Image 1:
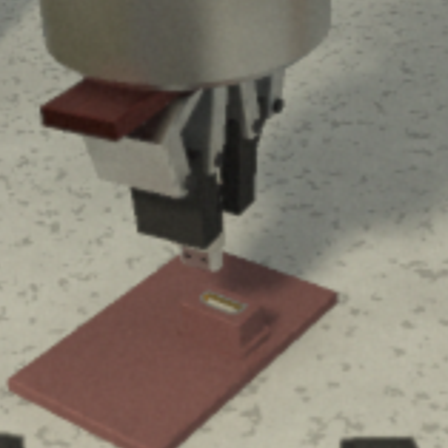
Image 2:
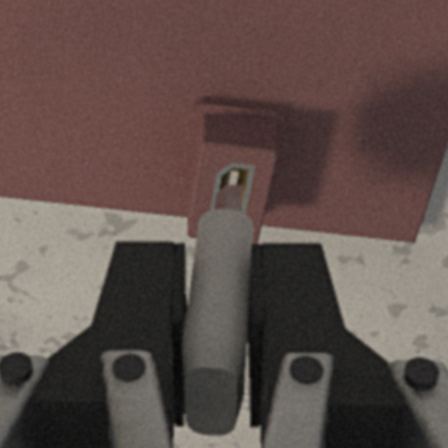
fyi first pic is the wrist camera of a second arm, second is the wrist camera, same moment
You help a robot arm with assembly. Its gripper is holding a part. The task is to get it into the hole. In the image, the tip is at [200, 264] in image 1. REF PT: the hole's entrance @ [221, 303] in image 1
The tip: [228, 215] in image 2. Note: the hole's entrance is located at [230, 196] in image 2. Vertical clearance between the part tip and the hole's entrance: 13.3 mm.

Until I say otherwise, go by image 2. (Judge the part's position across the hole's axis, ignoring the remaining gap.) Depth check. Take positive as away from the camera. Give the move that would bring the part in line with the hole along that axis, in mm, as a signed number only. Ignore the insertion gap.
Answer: +6.8

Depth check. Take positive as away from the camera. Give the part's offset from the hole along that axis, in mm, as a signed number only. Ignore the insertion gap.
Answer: -6.8

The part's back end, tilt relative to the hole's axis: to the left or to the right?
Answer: left

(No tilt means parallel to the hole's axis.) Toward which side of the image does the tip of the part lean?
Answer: Right

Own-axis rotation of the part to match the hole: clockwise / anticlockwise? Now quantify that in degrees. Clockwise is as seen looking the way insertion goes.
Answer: clockwise, 8°

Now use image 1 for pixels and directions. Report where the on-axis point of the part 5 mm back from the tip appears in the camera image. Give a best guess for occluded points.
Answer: [199, 252]

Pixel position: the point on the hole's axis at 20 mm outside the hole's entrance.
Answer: [219, 251]

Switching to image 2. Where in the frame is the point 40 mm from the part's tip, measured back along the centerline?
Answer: [212, 391]

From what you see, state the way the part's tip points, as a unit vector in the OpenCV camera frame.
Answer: [0.09, -0.57, 0.82]

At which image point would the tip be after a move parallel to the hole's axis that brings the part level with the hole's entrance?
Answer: [228, 169]

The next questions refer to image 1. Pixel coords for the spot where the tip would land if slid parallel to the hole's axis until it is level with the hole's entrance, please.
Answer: [202, 298]
